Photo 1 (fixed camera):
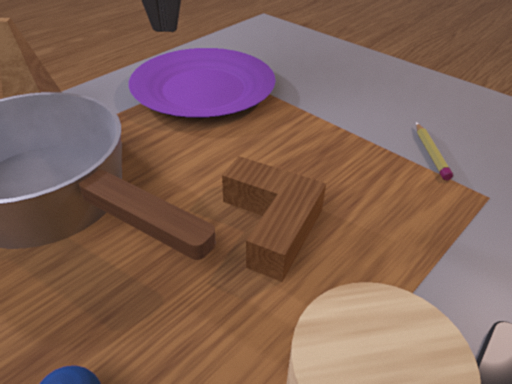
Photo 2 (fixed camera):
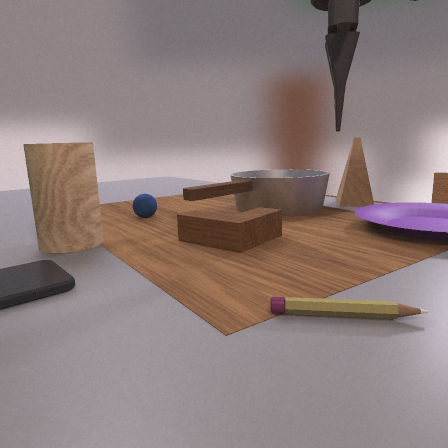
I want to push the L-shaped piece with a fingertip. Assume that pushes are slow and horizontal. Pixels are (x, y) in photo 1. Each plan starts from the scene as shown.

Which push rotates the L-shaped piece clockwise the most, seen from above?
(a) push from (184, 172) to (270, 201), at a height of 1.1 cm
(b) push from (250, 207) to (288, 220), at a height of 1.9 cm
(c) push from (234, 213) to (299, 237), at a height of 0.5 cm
(a)

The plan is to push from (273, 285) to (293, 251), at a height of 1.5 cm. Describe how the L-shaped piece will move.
It slides, and turns counterclockwise by about 10° (seen from above).

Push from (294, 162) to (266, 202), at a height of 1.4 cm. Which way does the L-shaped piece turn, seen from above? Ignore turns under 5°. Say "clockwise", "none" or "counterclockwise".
counterclockwise

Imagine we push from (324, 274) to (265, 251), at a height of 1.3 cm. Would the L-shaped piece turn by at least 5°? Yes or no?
Yes
